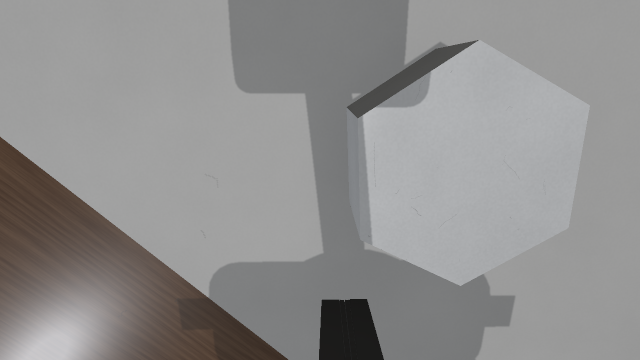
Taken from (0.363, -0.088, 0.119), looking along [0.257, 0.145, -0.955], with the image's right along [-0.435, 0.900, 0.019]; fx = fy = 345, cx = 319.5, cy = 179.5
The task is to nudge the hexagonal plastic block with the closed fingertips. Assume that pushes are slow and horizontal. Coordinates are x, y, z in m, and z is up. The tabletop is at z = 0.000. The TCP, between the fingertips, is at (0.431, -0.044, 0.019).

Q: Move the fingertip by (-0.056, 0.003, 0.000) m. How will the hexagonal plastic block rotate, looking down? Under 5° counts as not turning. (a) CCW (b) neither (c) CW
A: b

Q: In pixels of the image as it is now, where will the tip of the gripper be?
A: (435, 184)

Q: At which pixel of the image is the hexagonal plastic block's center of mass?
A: (447, 162)

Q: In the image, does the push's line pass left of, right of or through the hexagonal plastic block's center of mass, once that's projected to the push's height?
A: Through it

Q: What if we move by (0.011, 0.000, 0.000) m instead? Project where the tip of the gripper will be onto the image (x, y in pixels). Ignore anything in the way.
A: (329, 344)

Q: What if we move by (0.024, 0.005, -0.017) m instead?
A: (324, 339)
